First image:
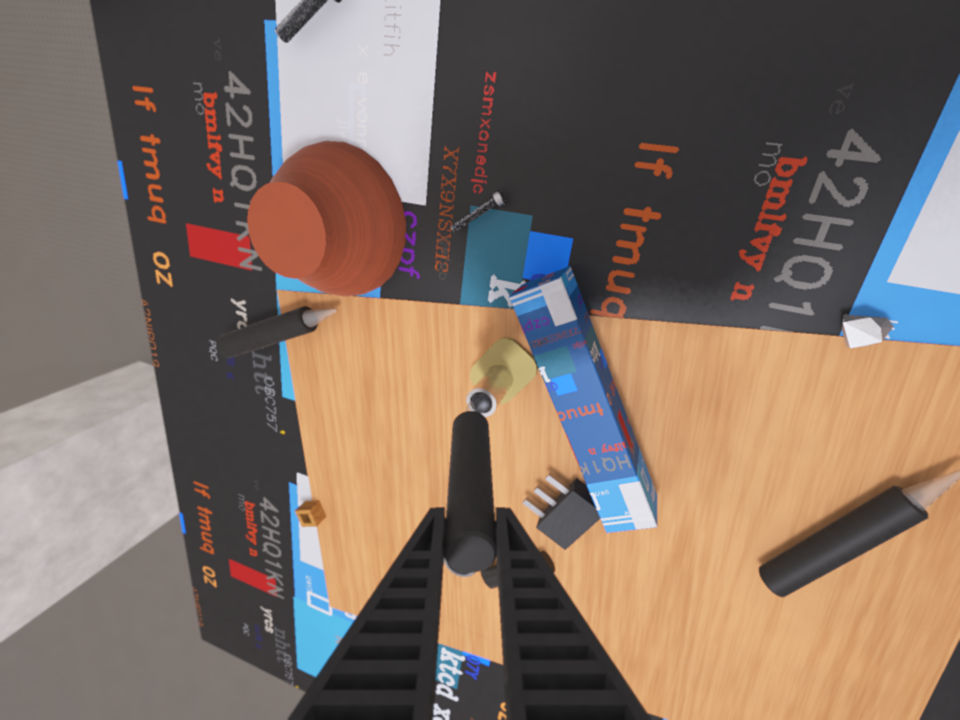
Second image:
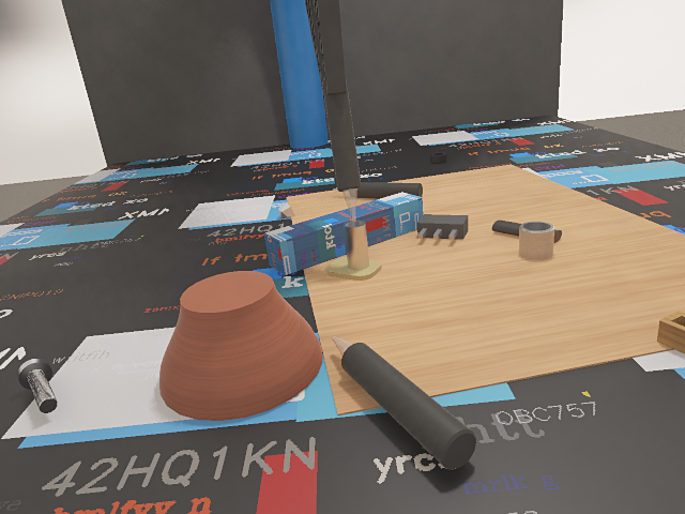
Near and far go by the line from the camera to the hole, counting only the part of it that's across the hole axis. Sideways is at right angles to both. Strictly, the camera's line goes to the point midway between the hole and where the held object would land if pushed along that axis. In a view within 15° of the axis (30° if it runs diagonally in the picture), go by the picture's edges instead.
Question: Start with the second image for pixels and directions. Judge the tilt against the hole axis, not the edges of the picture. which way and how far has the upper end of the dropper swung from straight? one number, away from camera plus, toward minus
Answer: +20°

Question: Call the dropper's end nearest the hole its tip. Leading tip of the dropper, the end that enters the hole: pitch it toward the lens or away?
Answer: Away

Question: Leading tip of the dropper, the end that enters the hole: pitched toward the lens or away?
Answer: Toward the lens

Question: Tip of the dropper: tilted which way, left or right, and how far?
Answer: 2° to the right

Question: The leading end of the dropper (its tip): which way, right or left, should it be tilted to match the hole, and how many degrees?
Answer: Left, 2°

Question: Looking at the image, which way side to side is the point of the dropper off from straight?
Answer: Right

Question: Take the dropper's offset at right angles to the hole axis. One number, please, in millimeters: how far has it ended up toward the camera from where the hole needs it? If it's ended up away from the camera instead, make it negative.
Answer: +4 mm

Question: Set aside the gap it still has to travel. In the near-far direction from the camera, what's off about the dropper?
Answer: It's too near the camera.

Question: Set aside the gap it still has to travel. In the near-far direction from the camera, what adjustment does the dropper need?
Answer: Move it farther from the camera.
